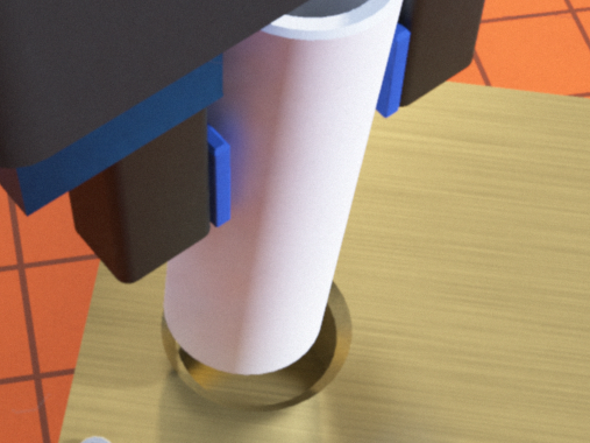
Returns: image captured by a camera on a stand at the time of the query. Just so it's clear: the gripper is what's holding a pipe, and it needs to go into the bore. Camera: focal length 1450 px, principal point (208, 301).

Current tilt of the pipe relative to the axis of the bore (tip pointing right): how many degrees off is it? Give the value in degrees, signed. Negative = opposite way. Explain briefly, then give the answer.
Tip at (242, 307)
50 mm back along its center line: (286, 50)
If it were straight, that would be at (253, 71)
The difference has a component of 32.5 px right
At about 9.06 px/mm, that's 32.5 / 9.06 = 3.6 mm
Its tail end leans asin(3.6 / 50) = 4° that way, so its tip points left
Answer: -4

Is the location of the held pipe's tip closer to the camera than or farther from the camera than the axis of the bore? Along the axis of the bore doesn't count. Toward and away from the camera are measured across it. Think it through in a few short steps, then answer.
Tip at (242, 307), bore at (256, 326)
Gap along the axis ≈ 7.4 mm
Pushed straight in, it lands at (241, 333)
Its miss has a component of 8.0 px closer to the camera
Scale that way ≈ 6.02 px/mm
Offset = 8.0 / 6.02 = 1.3 mm
Answer: Closer

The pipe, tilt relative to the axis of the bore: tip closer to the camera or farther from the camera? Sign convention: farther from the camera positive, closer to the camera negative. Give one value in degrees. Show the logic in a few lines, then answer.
Tip at (242, 307)
50 mm back along its center line: (286, 50)
If it were straight, that would be at (253, 71)
The difference has a component of 24.0 px farther from the camera
At about 6.97 px/mm, that's 24.0 / 6.97 = 3.4 mm
Its tail end leans asin(3.4 / 50) = 4° that way, so its tip points closer to the camera
Answer: -4

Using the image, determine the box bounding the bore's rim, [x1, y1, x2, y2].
[175, 257, 337, 398]

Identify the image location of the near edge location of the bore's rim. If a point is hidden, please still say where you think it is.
(252, 398)

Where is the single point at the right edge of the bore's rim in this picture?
(338, 330)

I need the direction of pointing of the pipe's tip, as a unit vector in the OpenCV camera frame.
[-0.08, 0.57, 0.82]

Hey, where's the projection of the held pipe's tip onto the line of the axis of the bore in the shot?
(258, 299)
